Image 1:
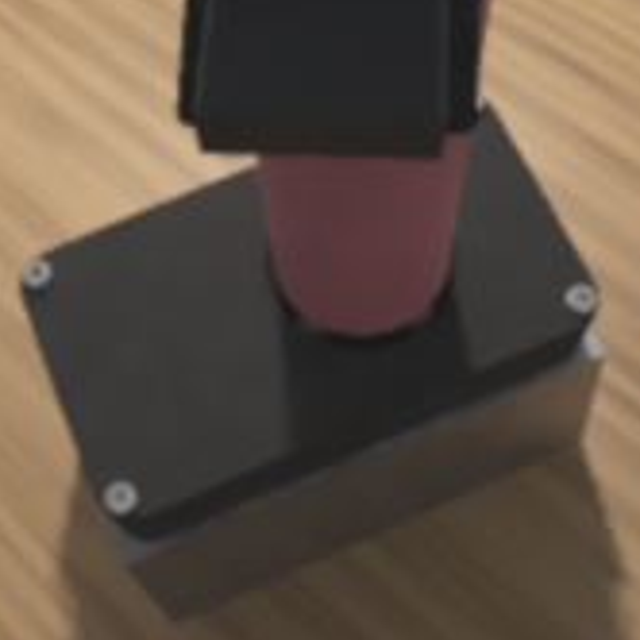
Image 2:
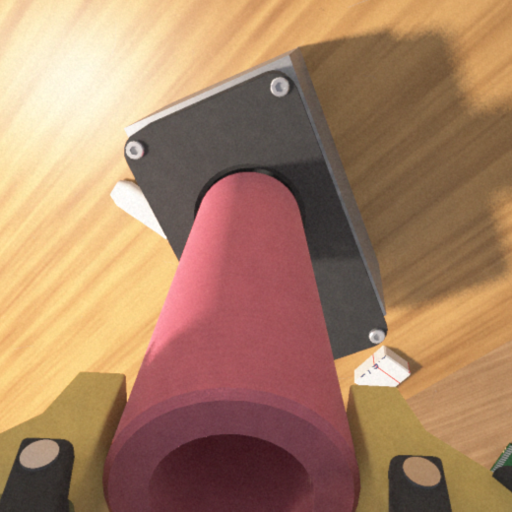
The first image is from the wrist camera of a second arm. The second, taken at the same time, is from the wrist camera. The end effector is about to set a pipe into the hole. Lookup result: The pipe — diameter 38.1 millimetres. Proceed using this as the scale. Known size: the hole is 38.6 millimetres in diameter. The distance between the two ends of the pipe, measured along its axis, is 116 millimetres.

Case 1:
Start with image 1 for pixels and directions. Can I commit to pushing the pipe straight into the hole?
Yes. It's lined up and straight, so slide it straight in.
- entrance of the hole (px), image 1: (361, 261)
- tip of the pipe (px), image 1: (361, 253)
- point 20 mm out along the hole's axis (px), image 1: (361, 219)
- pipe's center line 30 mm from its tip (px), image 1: (361, 186)
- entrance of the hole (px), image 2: (249, 218)
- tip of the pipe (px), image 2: (249, 221)
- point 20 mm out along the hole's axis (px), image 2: (248, 238)
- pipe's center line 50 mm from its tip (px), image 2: (245, 284)
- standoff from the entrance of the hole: 3.6 mm
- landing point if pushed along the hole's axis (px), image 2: (249, 218)
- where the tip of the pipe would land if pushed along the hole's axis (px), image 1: (361, 260)
